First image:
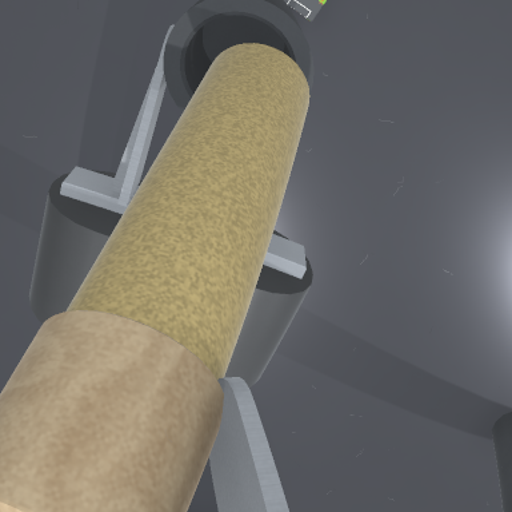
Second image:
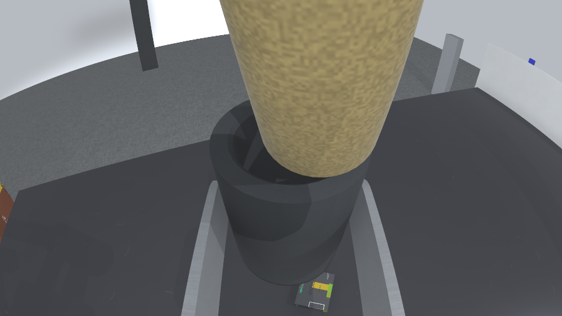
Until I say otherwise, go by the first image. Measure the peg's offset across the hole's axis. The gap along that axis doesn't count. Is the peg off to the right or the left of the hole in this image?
The right
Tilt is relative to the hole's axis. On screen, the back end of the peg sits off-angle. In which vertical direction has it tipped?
Down
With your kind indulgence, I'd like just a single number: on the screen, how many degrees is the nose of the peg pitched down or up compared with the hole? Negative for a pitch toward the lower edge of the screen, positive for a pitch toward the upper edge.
+16°
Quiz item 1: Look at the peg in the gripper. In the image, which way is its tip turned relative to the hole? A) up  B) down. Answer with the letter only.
A
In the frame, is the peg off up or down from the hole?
down
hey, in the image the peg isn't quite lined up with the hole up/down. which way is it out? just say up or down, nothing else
down
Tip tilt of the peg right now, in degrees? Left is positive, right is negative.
-9°
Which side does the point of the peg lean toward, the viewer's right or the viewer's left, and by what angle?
The viewer's right, 9°
